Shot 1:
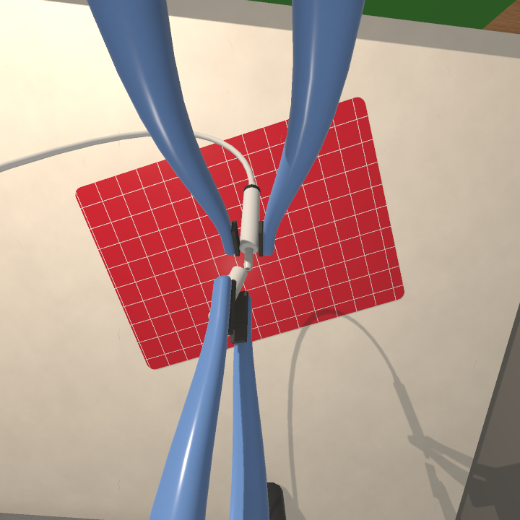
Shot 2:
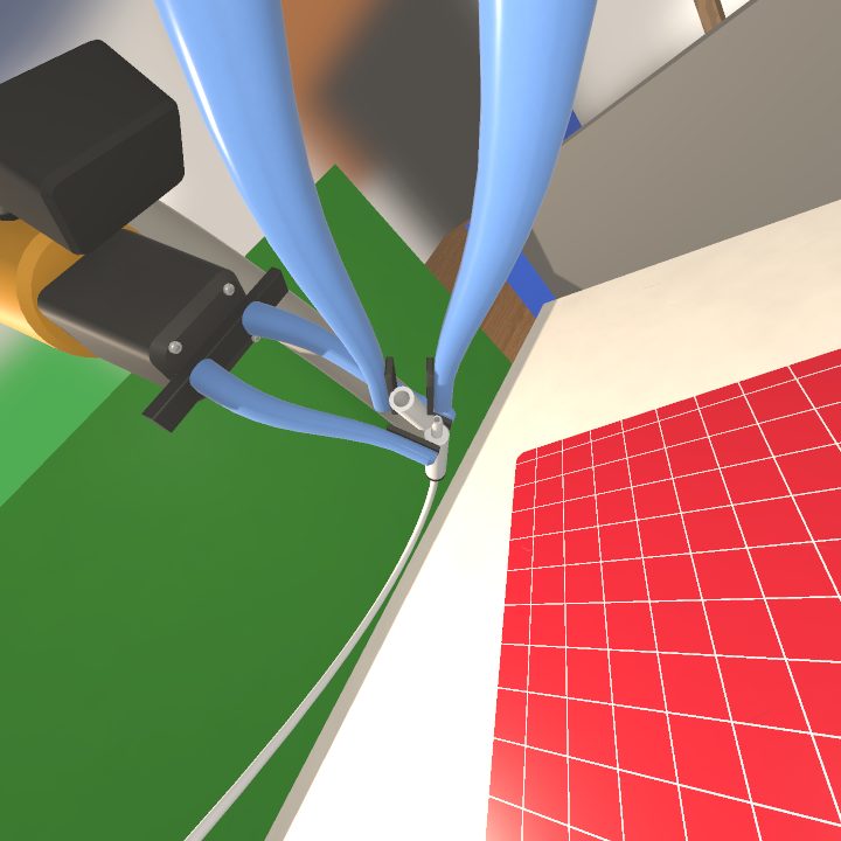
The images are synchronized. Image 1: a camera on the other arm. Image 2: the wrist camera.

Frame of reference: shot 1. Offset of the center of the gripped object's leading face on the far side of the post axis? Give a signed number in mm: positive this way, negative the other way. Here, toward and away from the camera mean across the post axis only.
-3.4
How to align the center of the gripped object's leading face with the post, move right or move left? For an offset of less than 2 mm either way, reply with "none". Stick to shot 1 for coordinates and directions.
Right
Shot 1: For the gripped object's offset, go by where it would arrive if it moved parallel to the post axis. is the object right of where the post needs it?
no
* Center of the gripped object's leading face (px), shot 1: (240, 271)
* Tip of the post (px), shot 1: (248, 269)
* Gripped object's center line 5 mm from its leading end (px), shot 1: (236, 279)
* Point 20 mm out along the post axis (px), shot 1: (246, 306)
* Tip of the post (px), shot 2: (436, 419)
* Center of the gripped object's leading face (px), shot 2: (424, 419)
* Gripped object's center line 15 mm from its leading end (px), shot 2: (412, 409)
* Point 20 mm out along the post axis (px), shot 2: (437, 392)
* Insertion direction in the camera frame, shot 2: [0.03, 0.46, 0.89]
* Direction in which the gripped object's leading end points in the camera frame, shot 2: [0.26, 0.23, 0.94]
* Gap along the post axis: 3.4 mm
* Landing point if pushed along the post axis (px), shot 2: (424, 423)
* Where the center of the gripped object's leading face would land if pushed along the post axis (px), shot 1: (240, 265)
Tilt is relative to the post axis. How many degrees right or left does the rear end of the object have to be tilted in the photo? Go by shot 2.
13° right.
